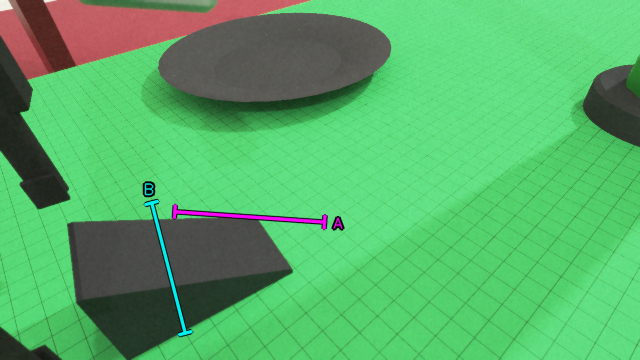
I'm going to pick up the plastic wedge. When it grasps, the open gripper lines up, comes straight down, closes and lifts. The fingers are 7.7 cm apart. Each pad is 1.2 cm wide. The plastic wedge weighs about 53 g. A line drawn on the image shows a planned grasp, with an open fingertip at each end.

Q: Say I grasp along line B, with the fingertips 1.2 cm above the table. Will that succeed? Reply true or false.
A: true

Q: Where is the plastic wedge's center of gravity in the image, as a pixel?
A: (170, 271)
